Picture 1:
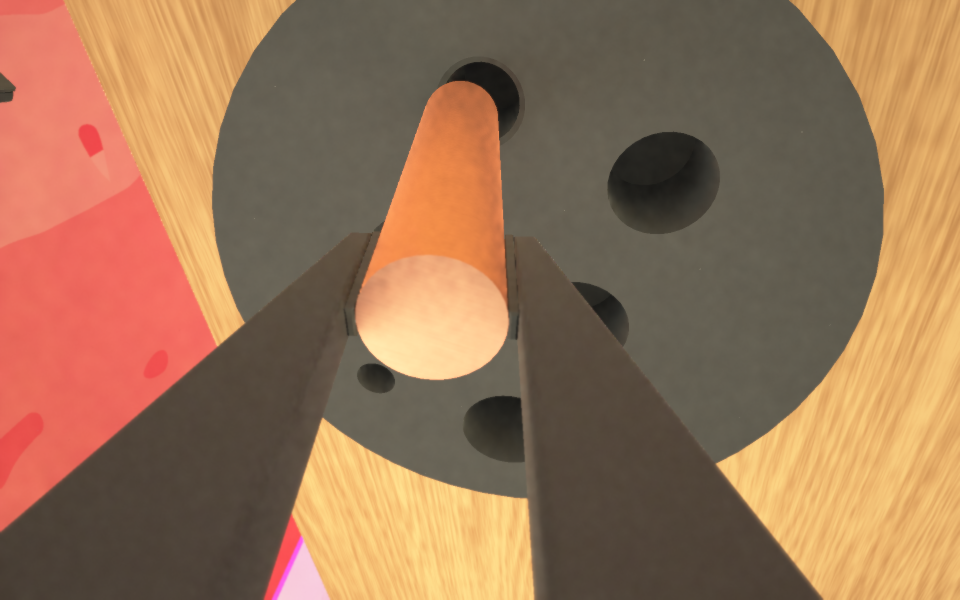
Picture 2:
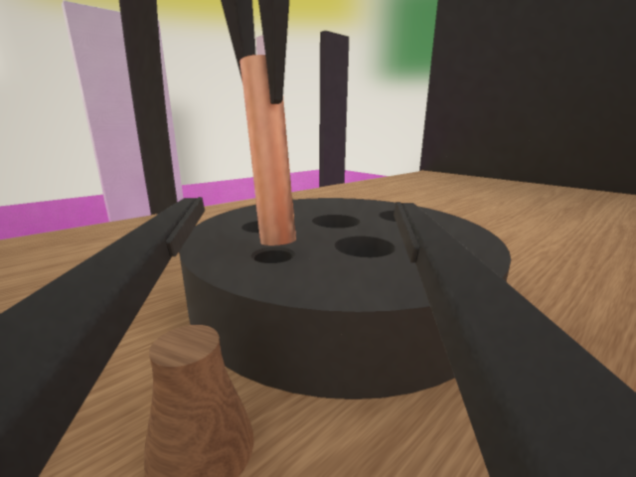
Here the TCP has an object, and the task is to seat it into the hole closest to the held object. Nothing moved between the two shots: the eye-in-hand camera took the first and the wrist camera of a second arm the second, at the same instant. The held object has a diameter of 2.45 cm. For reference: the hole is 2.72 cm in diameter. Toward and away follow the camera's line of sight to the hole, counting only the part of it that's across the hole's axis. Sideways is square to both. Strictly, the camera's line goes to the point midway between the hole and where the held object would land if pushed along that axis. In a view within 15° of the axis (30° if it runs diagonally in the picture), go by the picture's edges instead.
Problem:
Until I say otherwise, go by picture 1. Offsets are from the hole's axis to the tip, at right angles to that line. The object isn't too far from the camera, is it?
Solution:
Yes, it is.
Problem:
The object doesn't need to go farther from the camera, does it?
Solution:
No, it doesn't.
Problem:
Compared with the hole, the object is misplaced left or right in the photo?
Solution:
Left
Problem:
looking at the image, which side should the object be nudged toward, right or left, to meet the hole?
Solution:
right
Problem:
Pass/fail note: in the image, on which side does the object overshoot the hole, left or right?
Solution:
Left
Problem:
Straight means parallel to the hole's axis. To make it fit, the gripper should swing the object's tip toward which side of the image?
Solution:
Right
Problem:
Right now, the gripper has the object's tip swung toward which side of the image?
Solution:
Left
